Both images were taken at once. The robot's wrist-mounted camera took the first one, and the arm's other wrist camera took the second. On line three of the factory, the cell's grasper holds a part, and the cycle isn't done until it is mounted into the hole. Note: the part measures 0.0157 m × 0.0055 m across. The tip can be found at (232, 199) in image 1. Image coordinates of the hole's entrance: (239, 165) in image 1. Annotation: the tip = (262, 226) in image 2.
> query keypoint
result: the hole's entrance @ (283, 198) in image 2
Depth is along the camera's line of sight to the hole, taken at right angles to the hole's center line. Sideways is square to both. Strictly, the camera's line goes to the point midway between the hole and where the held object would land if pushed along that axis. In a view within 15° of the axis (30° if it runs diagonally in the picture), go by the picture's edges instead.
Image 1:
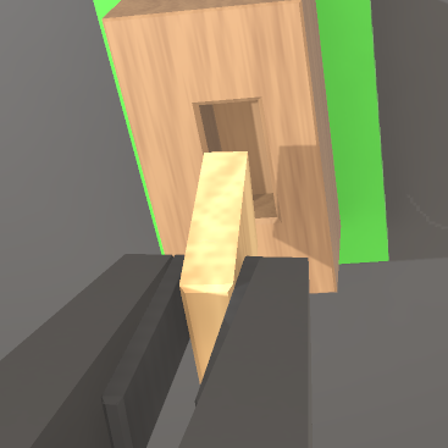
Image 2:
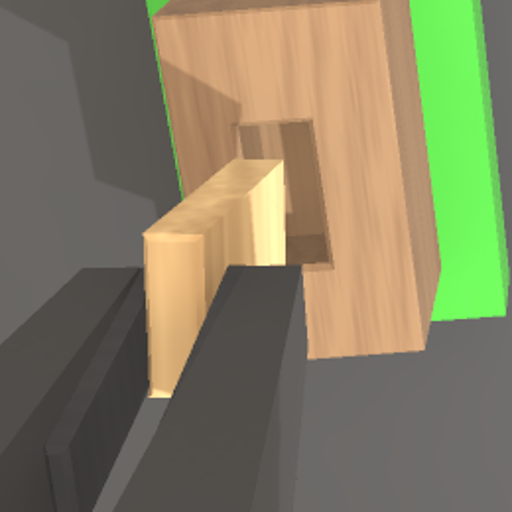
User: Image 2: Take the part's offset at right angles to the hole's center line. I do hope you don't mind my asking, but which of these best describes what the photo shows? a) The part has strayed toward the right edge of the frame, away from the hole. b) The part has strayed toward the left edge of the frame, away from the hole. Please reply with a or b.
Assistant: b
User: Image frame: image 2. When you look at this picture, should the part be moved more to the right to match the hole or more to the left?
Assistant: right
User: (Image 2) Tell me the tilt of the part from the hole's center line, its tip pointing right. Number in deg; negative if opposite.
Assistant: 7
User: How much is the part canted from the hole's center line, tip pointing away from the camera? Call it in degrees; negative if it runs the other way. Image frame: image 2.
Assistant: 6
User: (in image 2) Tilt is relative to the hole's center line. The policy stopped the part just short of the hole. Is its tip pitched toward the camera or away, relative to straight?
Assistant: Its tip is pitched away from the camera.
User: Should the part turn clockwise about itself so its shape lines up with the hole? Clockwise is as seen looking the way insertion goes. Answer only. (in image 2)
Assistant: No
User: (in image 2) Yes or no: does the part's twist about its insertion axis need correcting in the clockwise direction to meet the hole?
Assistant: No
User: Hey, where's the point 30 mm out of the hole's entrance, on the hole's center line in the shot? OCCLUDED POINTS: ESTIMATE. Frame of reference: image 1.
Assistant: (200, 285)
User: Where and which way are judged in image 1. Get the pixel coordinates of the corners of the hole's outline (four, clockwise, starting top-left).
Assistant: (197, 107), (257, 102), (276, 219), (222, 223)
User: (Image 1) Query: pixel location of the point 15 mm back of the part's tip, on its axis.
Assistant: (223, 273)
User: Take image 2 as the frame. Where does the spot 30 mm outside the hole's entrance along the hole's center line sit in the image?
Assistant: (211, 335)
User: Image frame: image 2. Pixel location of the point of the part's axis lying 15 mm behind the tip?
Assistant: (215, 275)
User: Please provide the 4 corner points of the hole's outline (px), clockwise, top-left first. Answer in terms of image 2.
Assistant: (236, 128), (307, 123), (328, 265), (259, 270)
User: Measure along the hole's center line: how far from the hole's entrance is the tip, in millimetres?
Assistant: 8.7 mm
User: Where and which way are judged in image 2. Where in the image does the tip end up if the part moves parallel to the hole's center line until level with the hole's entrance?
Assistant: (280, 192)
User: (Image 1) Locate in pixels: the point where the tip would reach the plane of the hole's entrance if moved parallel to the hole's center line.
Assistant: (241, 170)
